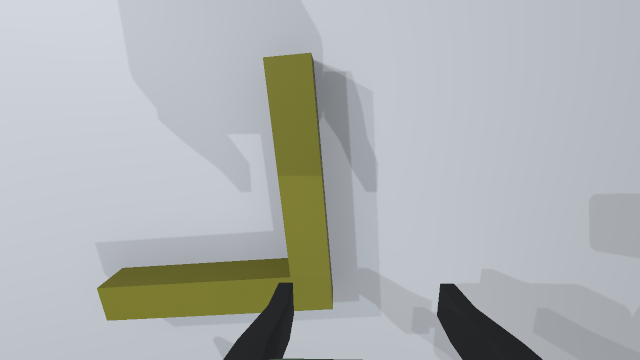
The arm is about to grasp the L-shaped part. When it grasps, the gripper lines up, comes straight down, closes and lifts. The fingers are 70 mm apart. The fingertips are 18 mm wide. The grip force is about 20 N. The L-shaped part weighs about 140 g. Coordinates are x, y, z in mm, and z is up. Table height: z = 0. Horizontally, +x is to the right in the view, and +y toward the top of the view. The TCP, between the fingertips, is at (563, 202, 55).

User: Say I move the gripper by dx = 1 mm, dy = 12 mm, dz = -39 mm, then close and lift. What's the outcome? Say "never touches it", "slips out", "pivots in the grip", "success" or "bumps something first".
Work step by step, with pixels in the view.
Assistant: Open fingertips: (301, 239) and (418, 240)
Their height above the table: 15 mm
Way in: a finger hits the L-shaped part at (289, 231).
Answer: bumps something first

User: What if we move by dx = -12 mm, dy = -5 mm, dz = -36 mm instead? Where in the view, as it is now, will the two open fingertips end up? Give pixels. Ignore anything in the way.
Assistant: (280, 268) and (395, 269)

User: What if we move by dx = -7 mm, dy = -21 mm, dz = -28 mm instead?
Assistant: (288, 298) and (405, 299)

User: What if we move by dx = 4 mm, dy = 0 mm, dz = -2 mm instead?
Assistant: (301, 296) and (445, 298)

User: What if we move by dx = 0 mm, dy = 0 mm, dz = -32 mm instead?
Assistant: (299, 263) and (418, 264)
